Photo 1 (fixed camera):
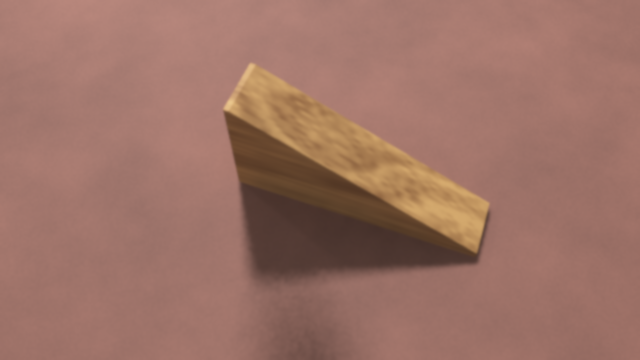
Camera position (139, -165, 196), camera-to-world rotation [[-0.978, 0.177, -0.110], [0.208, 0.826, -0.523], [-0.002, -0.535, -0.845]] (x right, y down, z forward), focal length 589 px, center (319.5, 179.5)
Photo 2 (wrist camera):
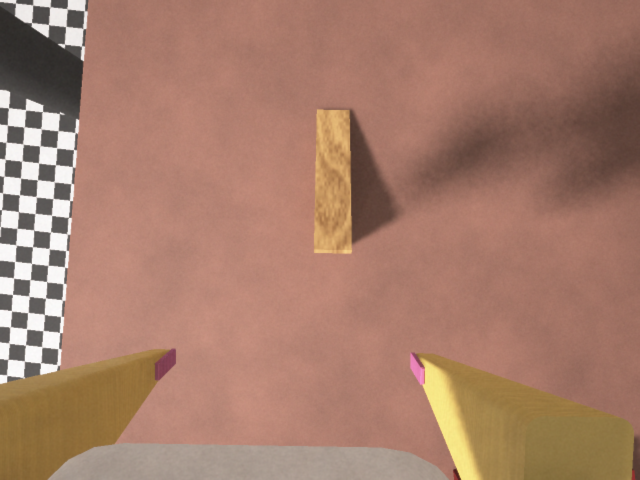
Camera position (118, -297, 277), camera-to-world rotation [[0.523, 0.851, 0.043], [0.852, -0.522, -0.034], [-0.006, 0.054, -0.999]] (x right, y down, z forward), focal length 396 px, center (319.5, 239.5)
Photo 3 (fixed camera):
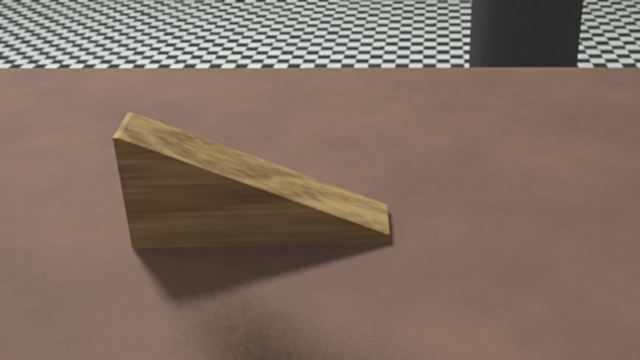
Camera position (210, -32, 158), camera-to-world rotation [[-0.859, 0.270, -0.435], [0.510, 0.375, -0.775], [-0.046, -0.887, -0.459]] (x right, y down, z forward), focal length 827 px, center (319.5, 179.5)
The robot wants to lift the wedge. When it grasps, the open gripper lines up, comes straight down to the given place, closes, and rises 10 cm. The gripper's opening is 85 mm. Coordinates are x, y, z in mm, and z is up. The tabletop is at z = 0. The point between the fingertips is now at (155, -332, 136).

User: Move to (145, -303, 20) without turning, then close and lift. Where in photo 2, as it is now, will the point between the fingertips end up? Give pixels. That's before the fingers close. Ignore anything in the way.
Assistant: (335, 259)

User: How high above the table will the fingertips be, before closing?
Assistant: 20 mm

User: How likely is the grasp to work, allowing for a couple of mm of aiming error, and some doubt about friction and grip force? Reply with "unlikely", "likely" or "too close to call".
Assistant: too close to call
